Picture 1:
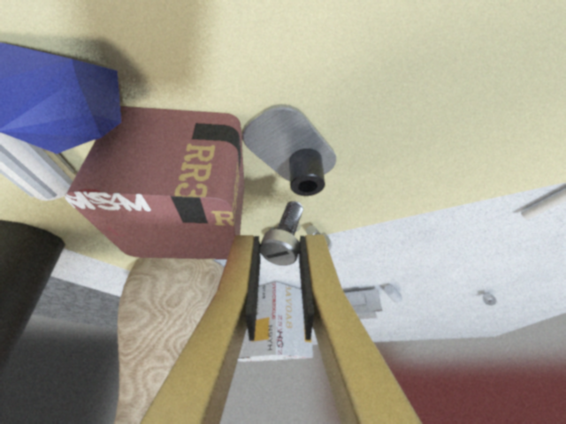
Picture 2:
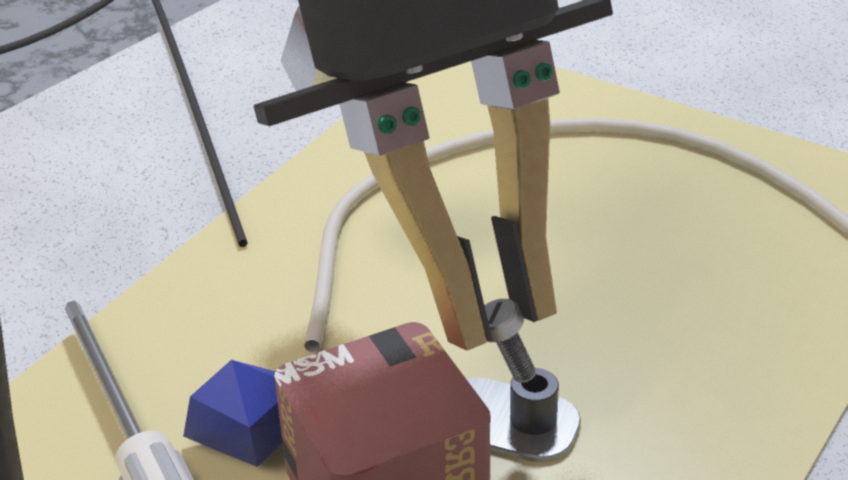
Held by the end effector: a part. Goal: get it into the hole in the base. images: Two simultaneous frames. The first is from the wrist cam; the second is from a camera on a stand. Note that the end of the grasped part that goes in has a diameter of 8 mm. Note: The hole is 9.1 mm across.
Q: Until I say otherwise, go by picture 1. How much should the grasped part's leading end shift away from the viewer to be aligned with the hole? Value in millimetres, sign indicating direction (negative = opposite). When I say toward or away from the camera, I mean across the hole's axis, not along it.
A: -2.3

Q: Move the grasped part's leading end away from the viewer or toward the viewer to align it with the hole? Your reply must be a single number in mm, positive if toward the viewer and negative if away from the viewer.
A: +2.3

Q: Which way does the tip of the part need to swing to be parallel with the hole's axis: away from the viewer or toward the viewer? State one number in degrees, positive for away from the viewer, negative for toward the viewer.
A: -16

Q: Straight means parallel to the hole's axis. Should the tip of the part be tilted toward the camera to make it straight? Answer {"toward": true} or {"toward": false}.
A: {"toward": true}

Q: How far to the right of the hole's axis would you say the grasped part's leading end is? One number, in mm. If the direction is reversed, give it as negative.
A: -6.3

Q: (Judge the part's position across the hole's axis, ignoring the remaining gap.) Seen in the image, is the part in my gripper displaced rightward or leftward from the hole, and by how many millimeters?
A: Leftward, 6.3 mm

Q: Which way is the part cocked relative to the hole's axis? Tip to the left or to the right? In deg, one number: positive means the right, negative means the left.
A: +15

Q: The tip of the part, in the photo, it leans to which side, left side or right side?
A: right

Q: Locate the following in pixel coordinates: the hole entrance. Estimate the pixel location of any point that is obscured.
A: (307, 186)

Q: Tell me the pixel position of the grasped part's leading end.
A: (294, 207)

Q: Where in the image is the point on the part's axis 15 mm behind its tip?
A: (286, 231)

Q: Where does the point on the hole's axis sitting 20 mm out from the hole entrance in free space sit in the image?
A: (310, 224)

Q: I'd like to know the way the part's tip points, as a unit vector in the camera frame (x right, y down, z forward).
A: [0.27, -0.66, 0.70]

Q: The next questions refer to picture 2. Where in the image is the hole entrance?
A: (534, 383)

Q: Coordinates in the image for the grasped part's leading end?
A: (525, 374)

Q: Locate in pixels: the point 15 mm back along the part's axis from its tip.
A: (508, 341)

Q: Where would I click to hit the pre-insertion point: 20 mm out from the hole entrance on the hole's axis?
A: (536, 338)

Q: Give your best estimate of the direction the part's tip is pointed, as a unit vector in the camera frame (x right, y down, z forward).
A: [0.38, 0.76, 0.52]

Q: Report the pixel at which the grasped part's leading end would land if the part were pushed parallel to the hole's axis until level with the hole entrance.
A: (524, 395)

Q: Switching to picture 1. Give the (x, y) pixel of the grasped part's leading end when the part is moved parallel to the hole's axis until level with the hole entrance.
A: (294, 190)

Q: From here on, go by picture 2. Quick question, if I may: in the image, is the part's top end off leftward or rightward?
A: It is off 21° leftward.

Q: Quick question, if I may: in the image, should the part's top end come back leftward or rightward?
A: It should come back 21° rightward.
